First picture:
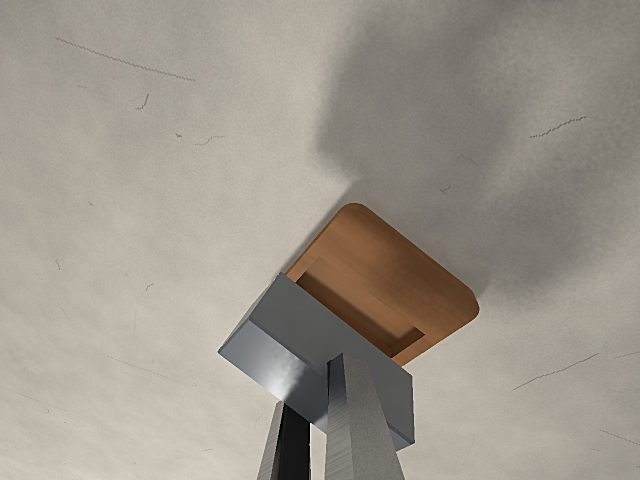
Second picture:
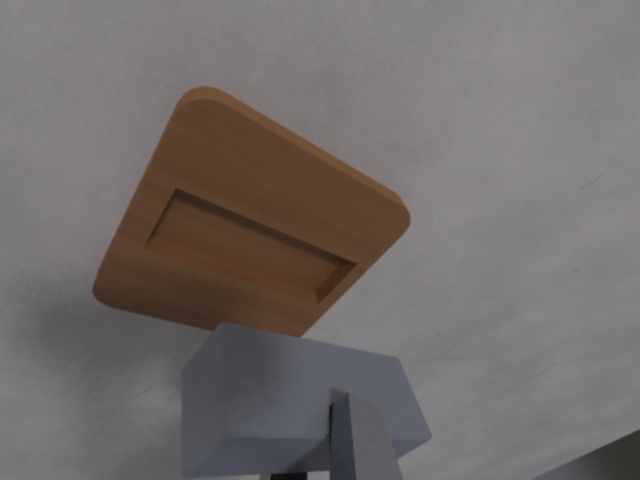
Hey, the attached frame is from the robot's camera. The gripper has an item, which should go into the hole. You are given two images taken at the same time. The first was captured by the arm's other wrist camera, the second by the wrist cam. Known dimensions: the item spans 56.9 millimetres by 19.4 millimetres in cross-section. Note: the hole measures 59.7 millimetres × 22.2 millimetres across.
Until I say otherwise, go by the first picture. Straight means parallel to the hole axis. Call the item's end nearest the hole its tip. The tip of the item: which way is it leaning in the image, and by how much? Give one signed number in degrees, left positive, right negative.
-3°
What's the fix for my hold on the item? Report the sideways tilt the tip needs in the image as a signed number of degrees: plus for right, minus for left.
-3°
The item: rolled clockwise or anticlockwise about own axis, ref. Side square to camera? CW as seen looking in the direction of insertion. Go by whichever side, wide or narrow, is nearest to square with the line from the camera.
Clockwise
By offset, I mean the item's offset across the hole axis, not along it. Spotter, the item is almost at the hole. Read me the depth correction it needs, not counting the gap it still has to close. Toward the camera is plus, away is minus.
-10.9 mm
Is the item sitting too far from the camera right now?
No
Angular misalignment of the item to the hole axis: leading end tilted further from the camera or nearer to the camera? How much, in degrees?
2° further
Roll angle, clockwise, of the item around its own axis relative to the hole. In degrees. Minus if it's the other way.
1
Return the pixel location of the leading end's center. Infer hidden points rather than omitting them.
[330, 338]
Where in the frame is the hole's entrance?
[357, 310]
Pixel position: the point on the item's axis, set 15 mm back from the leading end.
[320, 372]
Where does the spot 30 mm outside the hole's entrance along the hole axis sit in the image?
[351, 365]
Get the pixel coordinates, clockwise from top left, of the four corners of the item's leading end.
[282, 272], [409, 373], [373, 395], [255, 303]
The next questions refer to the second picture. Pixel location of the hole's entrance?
[260, 256]
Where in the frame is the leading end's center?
[302, 360]
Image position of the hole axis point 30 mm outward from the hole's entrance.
[269, 341]
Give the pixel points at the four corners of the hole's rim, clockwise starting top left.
[175, 187], [357, 263], [318, 304], [143, 248]
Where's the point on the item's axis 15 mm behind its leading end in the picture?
[315, 416]
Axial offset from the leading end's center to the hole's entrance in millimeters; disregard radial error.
29.6 mm
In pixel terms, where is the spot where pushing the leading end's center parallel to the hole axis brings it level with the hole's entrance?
[287, 279]
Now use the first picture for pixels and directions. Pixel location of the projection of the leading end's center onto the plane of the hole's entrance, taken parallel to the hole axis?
[341, 287]
